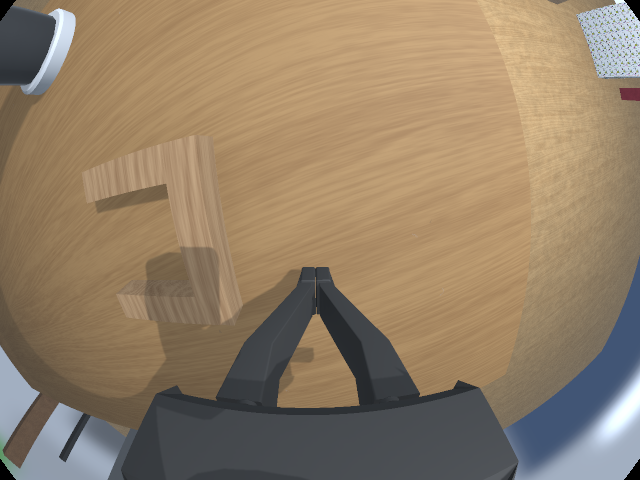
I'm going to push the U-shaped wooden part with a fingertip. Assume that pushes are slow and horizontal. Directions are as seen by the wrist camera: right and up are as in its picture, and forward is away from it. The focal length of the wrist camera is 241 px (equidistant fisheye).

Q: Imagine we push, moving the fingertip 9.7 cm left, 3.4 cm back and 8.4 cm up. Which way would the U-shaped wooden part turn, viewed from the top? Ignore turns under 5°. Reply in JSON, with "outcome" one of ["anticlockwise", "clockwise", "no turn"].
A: {"outcome": "anticlockwise"}

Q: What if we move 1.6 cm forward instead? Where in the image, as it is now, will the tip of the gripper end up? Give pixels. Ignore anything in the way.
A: [316, 279]

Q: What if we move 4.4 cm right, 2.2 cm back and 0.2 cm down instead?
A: [401, 294]

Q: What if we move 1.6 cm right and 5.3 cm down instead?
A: [340, 363]

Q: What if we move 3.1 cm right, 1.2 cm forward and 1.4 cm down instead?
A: [363, 301]
